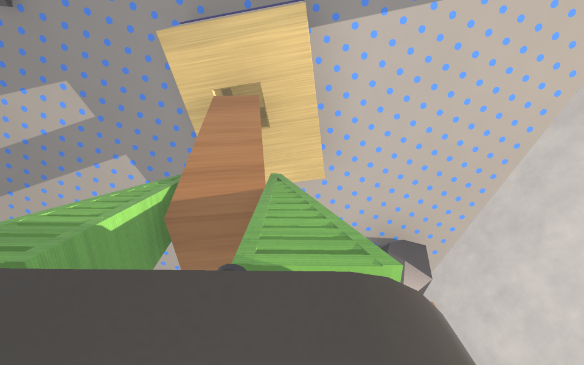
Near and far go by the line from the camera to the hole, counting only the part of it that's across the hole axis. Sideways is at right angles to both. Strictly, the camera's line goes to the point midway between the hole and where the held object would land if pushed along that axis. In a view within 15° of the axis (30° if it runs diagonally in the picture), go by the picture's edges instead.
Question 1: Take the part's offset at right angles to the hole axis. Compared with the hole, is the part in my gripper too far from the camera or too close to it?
It's too far from the camera.
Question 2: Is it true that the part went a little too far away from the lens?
Yes
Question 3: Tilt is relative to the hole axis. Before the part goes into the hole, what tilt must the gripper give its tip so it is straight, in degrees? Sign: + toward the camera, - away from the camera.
+4°
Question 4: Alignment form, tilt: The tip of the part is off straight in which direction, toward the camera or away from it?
The tip is off straight by 4° away from the camera.
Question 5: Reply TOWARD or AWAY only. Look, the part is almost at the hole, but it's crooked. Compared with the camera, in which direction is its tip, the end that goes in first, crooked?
AWAY
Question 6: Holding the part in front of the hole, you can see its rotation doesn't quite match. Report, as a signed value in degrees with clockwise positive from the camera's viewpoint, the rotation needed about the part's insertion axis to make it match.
-9 degrees
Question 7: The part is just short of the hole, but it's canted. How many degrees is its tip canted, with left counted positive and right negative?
+5°
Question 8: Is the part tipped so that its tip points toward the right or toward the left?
Its tip points toward the left.
